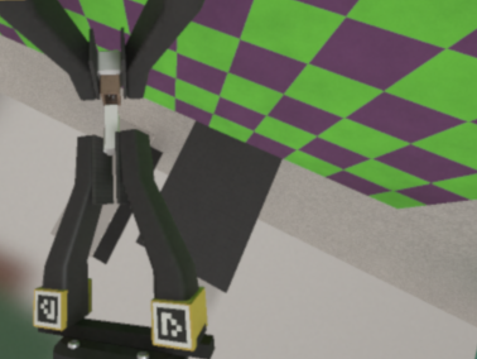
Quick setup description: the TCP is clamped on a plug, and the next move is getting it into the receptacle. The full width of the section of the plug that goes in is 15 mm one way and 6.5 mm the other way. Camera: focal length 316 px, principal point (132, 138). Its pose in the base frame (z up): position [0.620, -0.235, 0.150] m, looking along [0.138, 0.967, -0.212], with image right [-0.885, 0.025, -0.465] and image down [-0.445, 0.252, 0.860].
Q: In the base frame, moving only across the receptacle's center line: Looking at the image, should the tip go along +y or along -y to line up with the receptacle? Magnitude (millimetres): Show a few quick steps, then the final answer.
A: Move right ≈ -0.3 mm, along [-0.86, 0.08, -0.50]
Move farther from the camera ≈ -2.5 mm, along [0.07, 1.00, 0.04]
y: -0.3 × 0.08 + -2.5 × 1.0 = -2.5 mm
Final answer: 2.5 mm -y

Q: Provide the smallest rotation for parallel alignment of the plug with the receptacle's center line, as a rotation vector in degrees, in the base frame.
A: [0, 0, 0]

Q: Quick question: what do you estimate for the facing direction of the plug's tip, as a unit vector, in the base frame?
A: [0.50, 0.00, -0.87]

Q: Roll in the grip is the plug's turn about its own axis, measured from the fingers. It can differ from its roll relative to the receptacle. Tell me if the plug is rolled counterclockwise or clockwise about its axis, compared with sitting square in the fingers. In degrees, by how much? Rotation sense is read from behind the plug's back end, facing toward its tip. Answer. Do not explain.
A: 24° clockwise

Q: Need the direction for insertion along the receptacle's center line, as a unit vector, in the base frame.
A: [0.50, 0.00, -0.87]

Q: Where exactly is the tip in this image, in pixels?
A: (112, 109)

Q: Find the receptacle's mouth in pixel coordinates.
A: (111, 99)

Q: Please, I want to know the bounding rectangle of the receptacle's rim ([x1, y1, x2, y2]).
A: [103, 93, 118, 105]

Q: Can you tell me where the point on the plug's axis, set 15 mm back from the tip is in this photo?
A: (112, 136)

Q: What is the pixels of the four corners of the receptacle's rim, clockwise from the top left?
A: (103, 94), (117, 93), (118, 104), (105, 105)

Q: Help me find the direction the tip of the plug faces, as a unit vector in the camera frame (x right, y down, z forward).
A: [-0.04, -0.97, 0.25]

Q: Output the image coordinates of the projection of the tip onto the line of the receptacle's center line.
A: (111, 108)

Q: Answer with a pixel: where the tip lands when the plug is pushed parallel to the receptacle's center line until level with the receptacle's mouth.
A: (111, 101)
